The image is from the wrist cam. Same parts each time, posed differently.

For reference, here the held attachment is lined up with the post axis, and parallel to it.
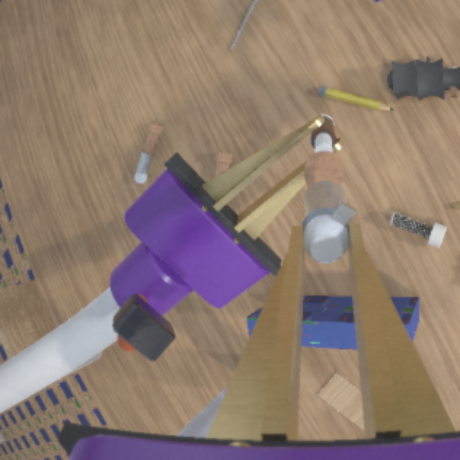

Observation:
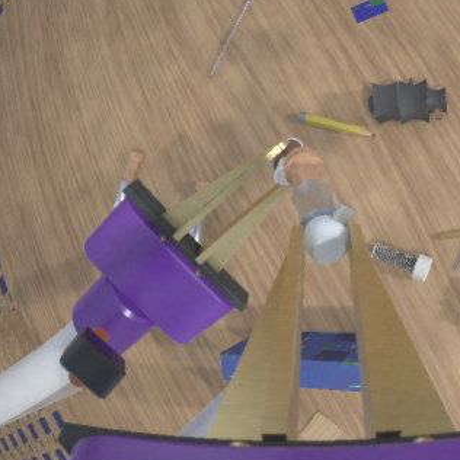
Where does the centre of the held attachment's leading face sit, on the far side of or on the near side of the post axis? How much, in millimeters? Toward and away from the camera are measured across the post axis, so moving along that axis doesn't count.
near side, 10.5 mm
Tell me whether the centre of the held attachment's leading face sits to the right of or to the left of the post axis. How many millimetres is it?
right, 8.6 mm
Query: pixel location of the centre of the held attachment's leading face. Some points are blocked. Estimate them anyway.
[302, 164]
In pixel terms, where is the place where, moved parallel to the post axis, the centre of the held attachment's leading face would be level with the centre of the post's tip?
[302, 162]
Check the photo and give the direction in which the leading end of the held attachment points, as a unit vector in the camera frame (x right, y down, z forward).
[-0.16, -0.55, 0.82]

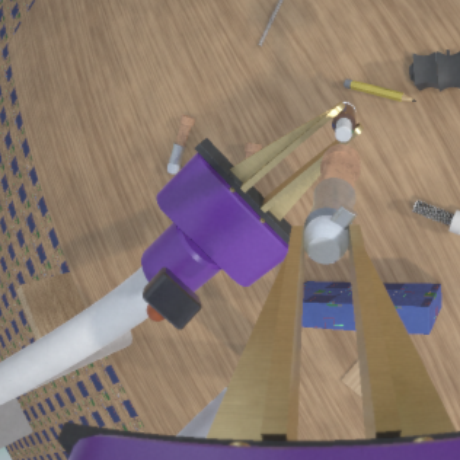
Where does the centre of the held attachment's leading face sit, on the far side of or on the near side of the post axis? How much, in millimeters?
far side, 1.5 mm
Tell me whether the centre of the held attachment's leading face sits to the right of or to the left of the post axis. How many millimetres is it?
right, 0.1 mm
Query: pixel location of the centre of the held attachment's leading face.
[341, 162]
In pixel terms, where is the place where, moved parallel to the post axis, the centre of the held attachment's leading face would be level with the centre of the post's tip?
[343, 136]
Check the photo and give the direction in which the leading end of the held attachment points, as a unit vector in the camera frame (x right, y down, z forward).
[0.12, -0.56, 0.82]

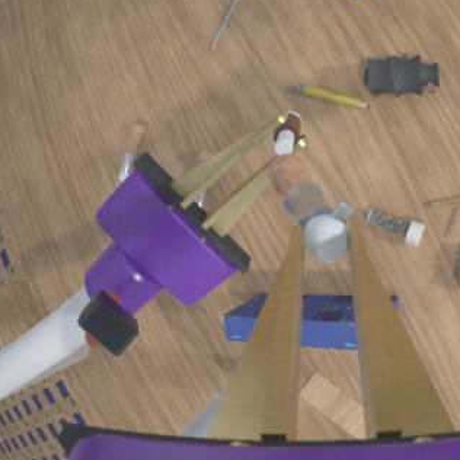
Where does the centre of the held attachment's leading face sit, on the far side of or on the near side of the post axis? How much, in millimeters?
far side, 2.0 mm
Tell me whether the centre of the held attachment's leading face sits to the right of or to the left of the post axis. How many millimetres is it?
right, 5.1 mm
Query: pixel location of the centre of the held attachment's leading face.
[287, 171]
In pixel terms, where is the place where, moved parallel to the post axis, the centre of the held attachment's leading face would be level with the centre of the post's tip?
[290, 153]
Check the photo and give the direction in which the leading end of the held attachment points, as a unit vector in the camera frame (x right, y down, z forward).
[-0.27, -0.49, 0.83]
